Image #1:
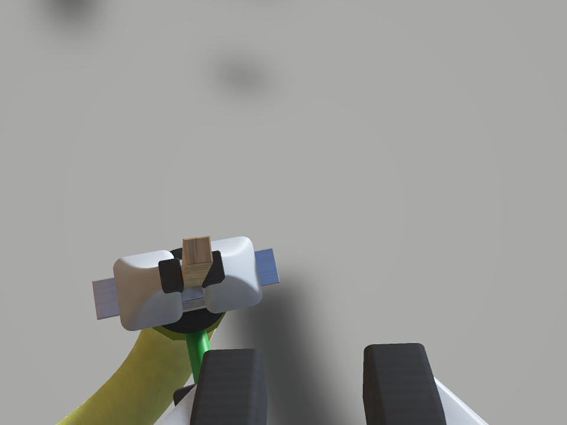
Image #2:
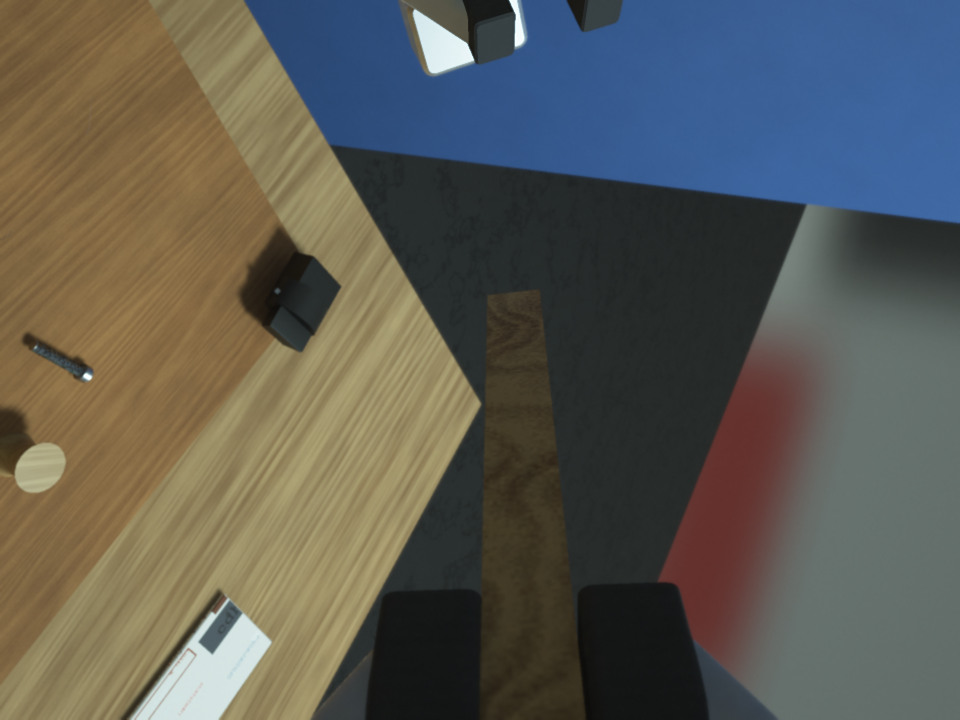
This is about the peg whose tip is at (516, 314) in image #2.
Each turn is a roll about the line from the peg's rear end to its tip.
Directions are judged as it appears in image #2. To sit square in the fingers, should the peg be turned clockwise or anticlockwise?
Clockwise

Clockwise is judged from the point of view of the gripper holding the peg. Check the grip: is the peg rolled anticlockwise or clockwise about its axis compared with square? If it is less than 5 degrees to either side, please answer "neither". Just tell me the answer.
neither
